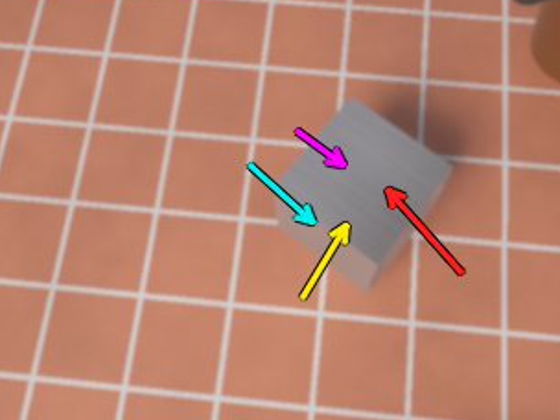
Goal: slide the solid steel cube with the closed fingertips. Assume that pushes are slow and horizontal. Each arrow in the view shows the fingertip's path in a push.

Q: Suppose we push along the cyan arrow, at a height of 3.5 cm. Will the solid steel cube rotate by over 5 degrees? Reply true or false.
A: true
